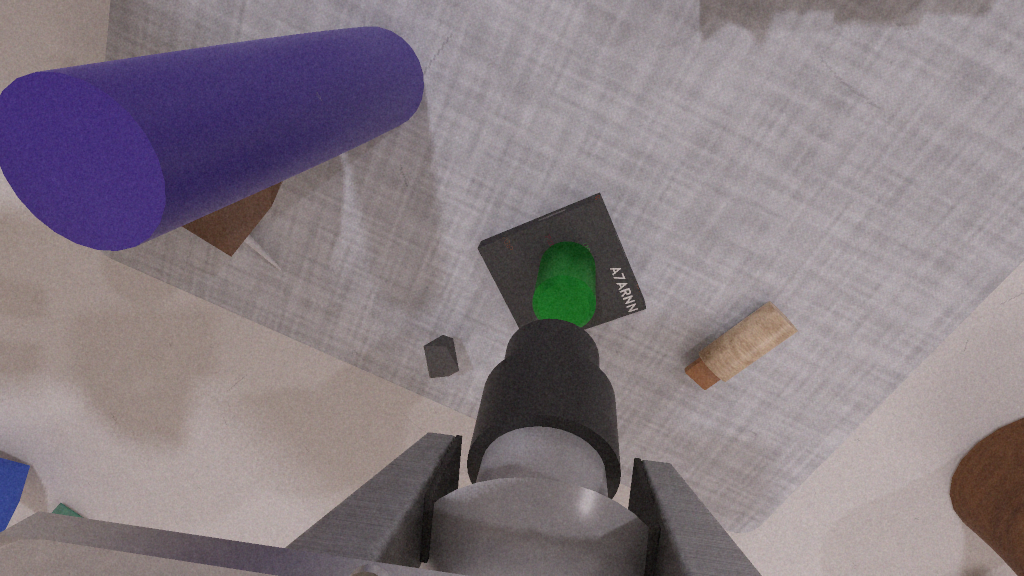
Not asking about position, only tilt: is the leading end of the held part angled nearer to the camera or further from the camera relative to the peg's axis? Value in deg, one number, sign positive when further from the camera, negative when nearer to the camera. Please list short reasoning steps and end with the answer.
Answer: If it were straight, the held part would be seen about 33° from end-on
It's seen about 37° from end-on
Its tail end leans 37 - 33 = 4° further from the camera, so its leading end points nearer to the camera
Answer: -4
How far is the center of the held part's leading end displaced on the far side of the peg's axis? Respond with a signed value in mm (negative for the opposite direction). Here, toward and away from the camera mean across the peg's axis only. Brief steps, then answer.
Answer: Leading end at (552, 357), peg at (563, 307)
Gap along the axis ≈ 29.5 mm
Pushed straight on, it lands at (558, 306)
Its miss has a component of 0.2 px nearer to the camera
Scale that way ≈ 2.81 px/mm
Offset = 0.2 / 2.81 = 0.1 mm
Answer: -0.1
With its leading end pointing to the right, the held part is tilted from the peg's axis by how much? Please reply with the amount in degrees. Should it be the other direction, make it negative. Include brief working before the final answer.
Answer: Leading end at (552, 357)
50 mm back along its center line: (539, 515)
If it were straight, that would be at (535, 502)
The difference has a component of 5.5 px to the right
At about 5.31 px/mm, that's 5.5 / 5.31 = 1.0 mm
Its tail end leans asin(1.0 / 50) = 1° that way, so its leading end points to the left
Answer: -1
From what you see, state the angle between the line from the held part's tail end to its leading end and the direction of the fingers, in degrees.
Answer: 22
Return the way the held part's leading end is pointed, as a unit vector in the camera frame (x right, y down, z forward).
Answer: [0.11, -0.49, 0.86]
